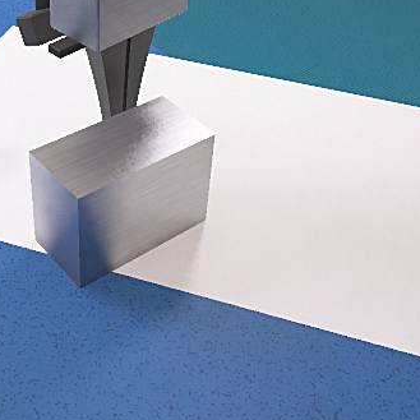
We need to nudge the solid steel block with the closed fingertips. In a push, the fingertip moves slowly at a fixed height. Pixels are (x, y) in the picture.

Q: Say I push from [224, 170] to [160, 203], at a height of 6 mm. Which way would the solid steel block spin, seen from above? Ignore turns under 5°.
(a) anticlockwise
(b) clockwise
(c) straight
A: c
